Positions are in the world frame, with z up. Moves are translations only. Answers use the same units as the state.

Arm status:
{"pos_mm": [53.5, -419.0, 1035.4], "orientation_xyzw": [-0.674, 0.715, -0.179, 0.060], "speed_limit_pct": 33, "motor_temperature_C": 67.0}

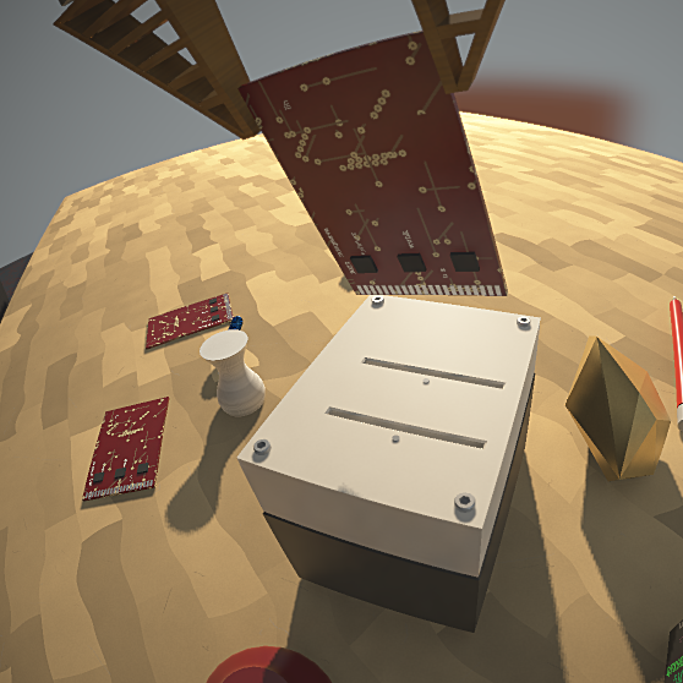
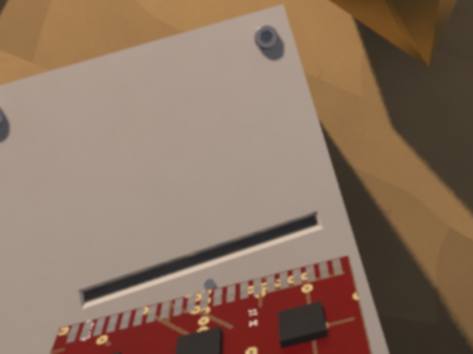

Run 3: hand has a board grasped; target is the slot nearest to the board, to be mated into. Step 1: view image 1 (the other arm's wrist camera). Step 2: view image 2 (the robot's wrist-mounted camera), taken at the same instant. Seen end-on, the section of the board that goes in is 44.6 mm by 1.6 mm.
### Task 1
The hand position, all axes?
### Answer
[53.5, -419.0, 1035.4]
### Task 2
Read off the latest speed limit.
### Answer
33%
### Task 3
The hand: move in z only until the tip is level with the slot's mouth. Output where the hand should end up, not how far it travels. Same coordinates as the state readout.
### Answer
[53.5, -419.0, 1007.9]
